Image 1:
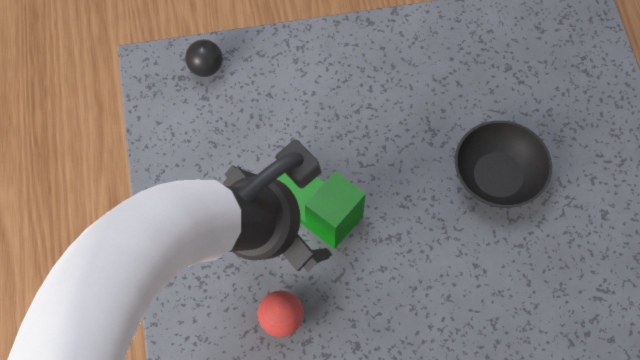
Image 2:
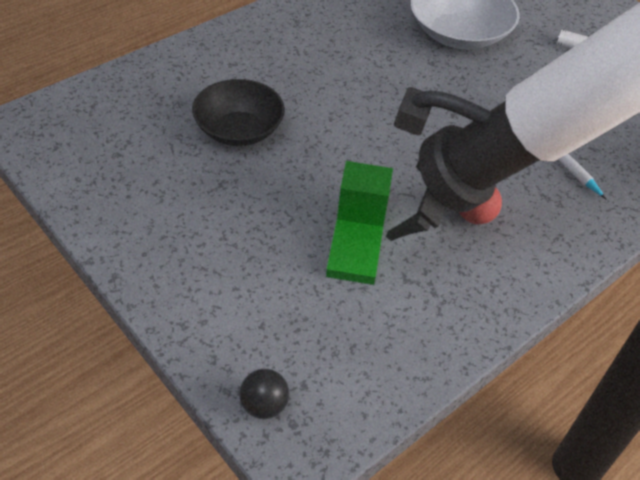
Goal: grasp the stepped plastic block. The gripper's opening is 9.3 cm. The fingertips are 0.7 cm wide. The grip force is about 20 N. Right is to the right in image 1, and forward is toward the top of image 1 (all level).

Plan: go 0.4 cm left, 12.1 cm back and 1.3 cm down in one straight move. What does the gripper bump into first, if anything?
Nothing
